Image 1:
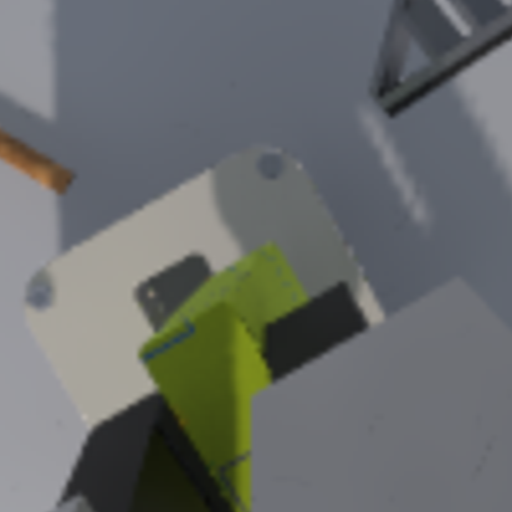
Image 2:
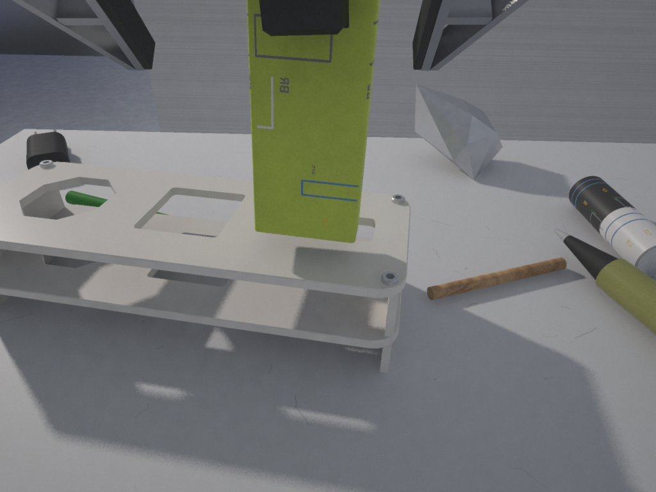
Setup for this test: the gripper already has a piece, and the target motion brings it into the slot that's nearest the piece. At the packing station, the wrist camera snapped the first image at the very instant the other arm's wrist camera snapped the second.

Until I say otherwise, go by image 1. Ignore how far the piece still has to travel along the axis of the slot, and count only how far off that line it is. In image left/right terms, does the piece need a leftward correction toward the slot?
Yes

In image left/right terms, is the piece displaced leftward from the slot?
No

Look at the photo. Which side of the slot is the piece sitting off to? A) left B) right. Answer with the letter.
B

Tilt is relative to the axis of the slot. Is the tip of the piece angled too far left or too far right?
Too far right

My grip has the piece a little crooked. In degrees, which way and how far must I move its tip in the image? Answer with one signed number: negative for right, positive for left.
4.8°

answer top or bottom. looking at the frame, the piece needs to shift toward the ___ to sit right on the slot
bottom

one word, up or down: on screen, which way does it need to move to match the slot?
down

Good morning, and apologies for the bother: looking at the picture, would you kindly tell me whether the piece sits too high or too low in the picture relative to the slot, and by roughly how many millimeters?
Too high, by 4 mm
